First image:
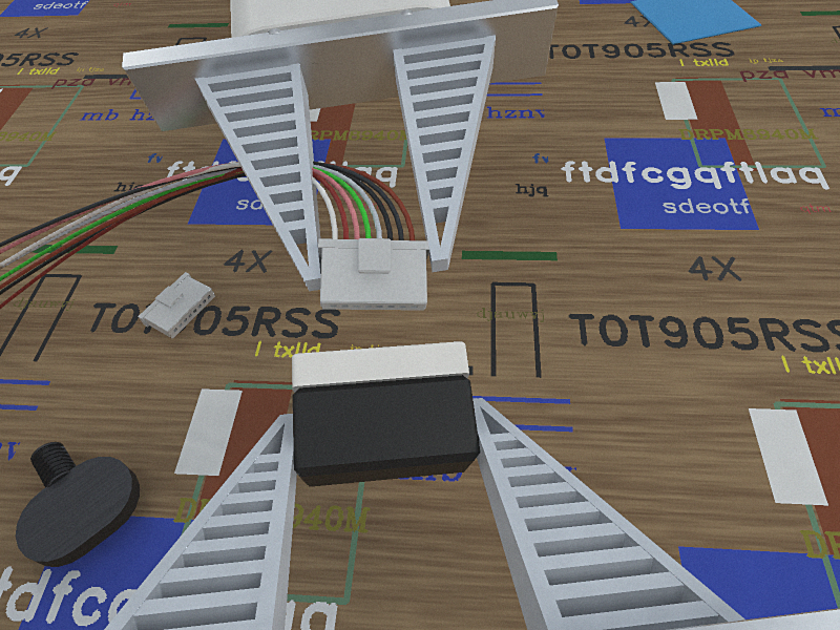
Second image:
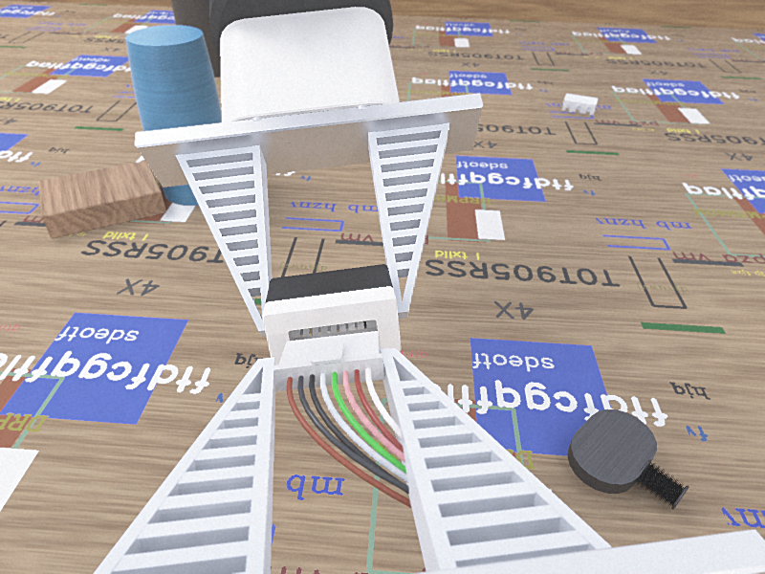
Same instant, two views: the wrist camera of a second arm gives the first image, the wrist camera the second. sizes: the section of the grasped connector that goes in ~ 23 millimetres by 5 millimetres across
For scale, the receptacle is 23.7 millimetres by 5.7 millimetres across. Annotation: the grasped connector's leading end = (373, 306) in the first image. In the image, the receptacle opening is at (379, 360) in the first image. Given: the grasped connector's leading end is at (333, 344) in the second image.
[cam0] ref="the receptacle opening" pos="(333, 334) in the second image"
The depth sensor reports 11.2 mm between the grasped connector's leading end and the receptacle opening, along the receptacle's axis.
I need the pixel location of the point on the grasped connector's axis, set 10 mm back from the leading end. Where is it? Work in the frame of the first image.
(374, 264)

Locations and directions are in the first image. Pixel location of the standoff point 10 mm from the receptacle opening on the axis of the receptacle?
(375, 317)

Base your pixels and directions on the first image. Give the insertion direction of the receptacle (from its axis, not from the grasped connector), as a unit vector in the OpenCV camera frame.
[0.10, 0.91, -0.40]

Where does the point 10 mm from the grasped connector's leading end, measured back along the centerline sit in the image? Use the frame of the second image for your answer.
(330, 364)

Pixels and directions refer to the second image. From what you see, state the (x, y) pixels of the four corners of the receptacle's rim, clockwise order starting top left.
(287, 331), (376, 319), (378, 337), (291, 349)

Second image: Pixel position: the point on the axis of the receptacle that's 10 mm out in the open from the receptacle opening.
(334, 354)

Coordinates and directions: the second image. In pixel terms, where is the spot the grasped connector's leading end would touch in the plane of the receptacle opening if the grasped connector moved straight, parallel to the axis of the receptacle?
(333, 322)

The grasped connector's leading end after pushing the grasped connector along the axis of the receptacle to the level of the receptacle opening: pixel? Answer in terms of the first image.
(377, 355)

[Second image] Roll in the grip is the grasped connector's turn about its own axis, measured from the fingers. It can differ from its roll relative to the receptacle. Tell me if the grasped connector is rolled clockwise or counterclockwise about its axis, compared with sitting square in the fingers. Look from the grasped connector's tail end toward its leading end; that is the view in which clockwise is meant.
Counterclockwise

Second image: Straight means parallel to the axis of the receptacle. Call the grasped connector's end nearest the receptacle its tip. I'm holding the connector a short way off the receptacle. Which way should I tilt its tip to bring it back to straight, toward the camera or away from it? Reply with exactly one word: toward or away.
toward

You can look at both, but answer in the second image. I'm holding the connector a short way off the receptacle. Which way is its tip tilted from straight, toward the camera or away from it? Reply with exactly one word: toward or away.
away

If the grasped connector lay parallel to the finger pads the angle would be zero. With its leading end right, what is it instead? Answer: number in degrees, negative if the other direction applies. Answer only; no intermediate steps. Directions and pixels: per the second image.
7.9

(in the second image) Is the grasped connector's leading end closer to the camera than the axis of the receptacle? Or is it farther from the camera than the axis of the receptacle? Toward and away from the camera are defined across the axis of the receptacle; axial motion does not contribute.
Closer

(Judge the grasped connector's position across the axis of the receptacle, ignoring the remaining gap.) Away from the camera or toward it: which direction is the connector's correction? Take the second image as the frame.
Away from the camera.

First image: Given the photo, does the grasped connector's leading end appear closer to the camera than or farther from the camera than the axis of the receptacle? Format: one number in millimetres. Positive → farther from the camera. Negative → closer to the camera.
-3.6

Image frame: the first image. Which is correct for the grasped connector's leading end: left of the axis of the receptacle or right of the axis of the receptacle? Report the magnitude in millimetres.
0.3 mm left

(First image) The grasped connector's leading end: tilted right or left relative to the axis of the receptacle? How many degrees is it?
4.5° left
